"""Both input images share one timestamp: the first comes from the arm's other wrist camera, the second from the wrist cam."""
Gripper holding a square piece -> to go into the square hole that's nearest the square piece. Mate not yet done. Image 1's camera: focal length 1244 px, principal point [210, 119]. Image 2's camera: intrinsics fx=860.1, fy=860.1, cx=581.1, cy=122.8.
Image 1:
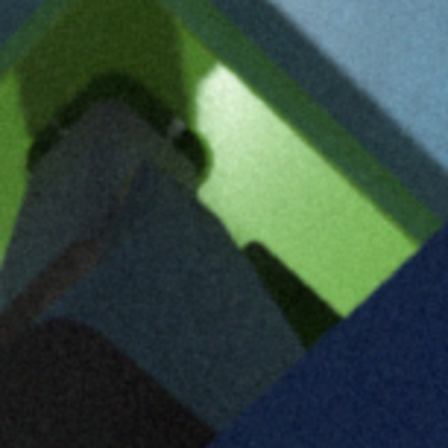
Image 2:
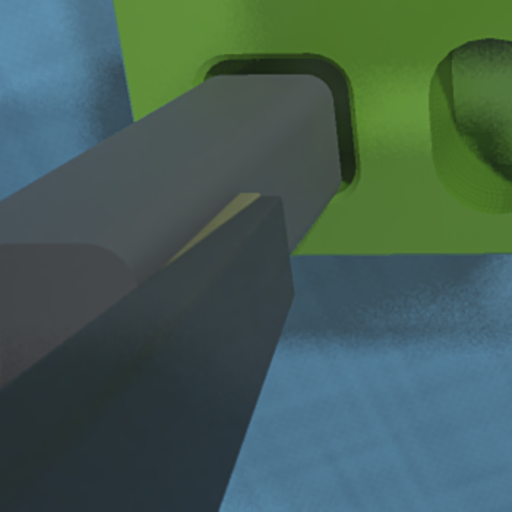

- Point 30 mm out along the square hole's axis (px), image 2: [186, 212]
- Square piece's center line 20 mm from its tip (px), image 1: [107, 229]
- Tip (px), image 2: [270, 139]
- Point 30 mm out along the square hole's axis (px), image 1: [108, 234]
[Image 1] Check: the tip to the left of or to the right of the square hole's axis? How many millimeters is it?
Left, 0.2 mm
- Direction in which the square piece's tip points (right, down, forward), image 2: [0.01, -0.30, 0.95]
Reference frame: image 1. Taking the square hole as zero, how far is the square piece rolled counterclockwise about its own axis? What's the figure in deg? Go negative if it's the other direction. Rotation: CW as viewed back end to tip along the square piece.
0
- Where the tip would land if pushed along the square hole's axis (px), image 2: [283, 127]
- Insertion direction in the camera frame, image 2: [0.01, -0.30, 0.95]
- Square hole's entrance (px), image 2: [277, 131]
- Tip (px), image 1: [113, 180]
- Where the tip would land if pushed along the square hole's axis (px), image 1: [114, 168]
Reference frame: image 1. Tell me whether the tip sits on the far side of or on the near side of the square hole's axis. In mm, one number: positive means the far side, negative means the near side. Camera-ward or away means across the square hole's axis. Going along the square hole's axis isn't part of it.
1.1
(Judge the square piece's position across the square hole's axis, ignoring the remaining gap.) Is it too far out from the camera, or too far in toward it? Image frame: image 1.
Too far out from the camera, 1.1 mm.
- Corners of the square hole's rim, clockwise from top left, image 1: [112, 59], [221, 159], [119, 259], [10, 164]
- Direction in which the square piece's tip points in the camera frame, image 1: [-0.04, -0.27, 0.96]
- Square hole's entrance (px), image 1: [116, 161]
